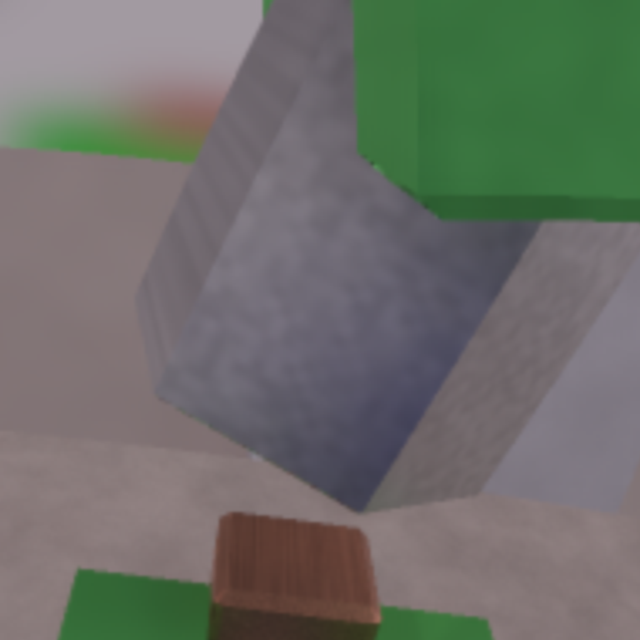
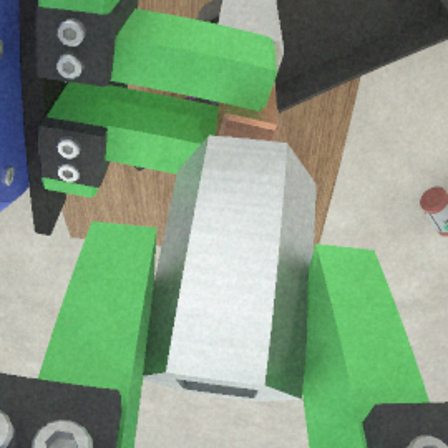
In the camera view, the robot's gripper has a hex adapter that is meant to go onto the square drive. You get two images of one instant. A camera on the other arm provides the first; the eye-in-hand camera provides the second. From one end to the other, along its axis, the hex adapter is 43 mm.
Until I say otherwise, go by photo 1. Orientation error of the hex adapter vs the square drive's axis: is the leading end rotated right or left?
left

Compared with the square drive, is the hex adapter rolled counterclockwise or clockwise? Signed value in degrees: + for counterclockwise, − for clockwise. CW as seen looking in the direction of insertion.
13

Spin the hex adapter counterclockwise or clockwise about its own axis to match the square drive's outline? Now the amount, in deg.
clockwise, 13 degrees

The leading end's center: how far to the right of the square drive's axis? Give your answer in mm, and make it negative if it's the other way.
-1.9
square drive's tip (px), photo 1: [298, 555]
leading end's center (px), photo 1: [303, 396]
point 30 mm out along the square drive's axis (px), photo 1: [375, 173]
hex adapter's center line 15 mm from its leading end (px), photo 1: [405, 212]
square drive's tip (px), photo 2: [245, 143]
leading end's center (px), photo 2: [246, 175]
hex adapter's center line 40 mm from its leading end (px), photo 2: [219, 374]
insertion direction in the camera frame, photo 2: [0.06, -0.76, 0.65]
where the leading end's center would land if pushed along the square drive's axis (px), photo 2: [247, 137]
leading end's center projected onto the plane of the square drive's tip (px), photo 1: [273, 552]

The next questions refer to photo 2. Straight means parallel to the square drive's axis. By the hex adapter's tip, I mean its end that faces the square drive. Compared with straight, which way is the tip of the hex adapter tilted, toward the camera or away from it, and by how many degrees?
Toward the camera, 16°

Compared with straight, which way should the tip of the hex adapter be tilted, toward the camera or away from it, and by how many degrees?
Away from the camera, 16°
